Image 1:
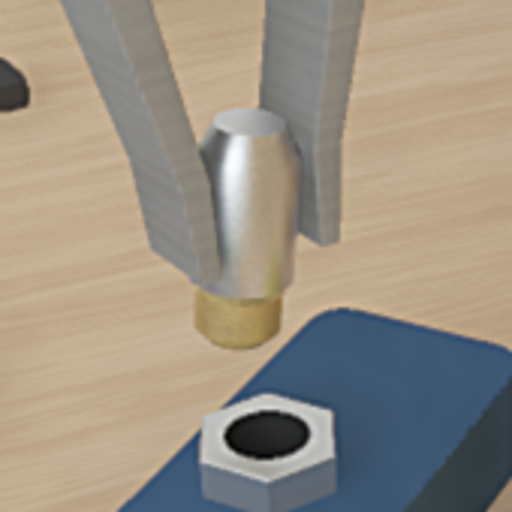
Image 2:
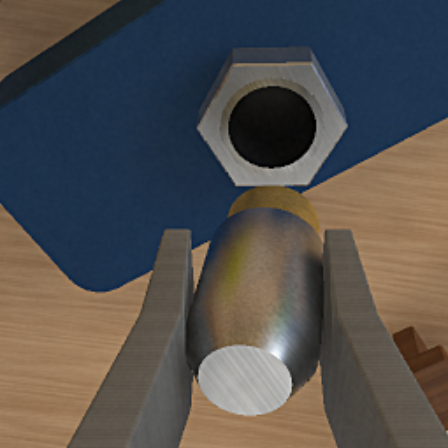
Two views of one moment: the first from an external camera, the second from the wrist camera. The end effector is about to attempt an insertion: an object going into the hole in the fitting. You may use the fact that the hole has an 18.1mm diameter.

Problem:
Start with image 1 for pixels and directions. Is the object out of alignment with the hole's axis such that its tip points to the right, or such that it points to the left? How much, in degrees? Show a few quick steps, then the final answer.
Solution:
Tip at [236, 335]
30 mm back along its center line: [245, 200]
If it were straight, that would be at [228, 204]
The difference has a component of 16.7 px to the right
At about 5.15 px/mm, that's 16.7 / 5.15 = 3.2 mm
Its tail end leans asin(3.2 / 30) = 6° that way, so its tip points to the left
Final answer: 6° left

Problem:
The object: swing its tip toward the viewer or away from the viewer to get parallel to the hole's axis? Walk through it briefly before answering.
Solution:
Tip at [236, 335]
30 mm back along its center line: [245, 200]
If it were straight, that would be at [228, 204]
The difference has a component of 3.9 px away from the viewer
At about 2.41 px/mm, that's 3.9 / 2.41 = 1.6 mm
Its tail end leans asin(1.6 / 30) = 3° that way, so its tip points toward the viewer
Final answer: away

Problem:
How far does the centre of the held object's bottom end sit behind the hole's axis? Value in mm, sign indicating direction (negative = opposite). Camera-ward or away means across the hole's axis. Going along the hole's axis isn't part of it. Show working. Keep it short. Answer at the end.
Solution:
Image 1: tip at [236, 335], hole at [267, 434]
Image 2: tip at [274, 219], hole at [272, 128]
Let g be the gap along the axis, d the offset away from image 1's camera, and s the offset to the right in image 1
s ≈ -5.0 mm
In image 1 it looks 20.3 mm out along the axis: 0.82 g + 0.57 d = 20.3
In image 2 it looks -0.6 mm across the axis (right is positive): -0.52 d - 0.85 s = -0.6
Solving: g = 18.3 mm, d = 9.3 mm
Final answer: +9.3

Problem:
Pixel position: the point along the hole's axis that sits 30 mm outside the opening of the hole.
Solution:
[260, 308]

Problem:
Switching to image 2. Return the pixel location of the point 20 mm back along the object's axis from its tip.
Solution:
[263, 278]

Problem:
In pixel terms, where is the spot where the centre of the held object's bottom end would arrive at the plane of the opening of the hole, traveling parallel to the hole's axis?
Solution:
[271, 174]

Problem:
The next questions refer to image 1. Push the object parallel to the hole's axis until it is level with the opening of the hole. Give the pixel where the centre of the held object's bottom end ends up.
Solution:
[241, 410]

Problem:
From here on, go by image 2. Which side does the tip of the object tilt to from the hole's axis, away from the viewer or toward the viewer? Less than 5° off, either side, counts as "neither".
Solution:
neither

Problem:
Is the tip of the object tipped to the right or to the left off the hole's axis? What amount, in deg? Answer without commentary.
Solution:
7° right
